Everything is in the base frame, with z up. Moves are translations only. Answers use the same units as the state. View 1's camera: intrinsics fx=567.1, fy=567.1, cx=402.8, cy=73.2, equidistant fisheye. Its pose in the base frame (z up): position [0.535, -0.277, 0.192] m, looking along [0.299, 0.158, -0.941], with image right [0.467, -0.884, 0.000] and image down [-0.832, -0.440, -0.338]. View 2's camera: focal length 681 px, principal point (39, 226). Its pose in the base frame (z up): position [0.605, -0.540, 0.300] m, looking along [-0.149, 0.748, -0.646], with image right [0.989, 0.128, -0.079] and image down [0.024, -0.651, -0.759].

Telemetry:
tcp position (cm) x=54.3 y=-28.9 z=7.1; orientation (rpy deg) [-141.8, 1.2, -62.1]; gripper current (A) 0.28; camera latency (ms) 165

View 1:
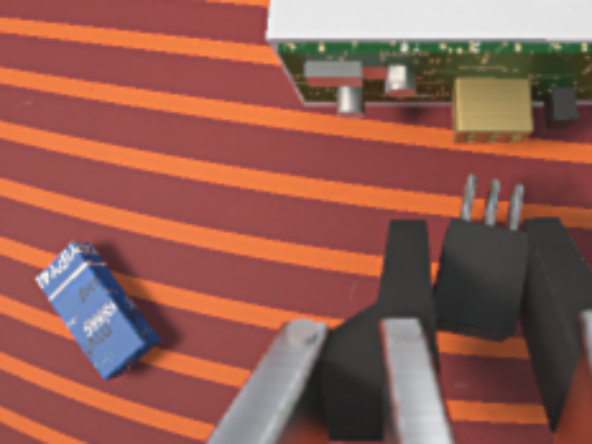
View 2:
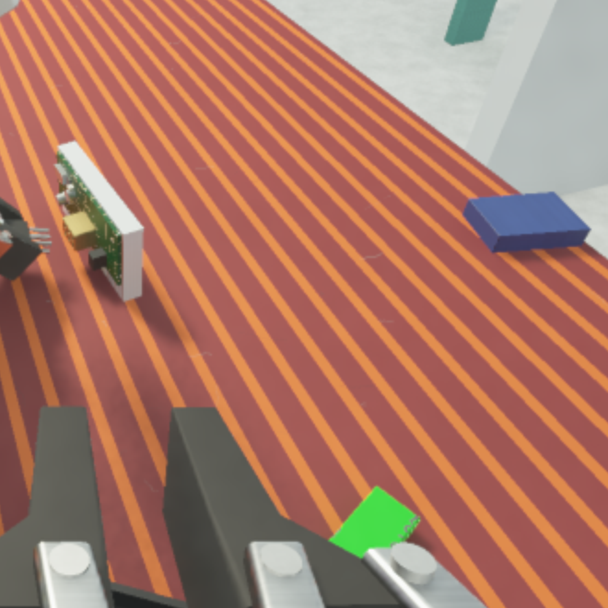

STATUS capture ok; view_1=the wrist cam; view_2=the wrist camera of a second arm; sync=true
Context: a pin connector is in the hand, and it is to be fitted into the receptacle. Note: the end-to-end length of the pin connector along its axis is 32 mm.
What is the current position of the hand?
x=54.3 y=-28.9 z=7.1
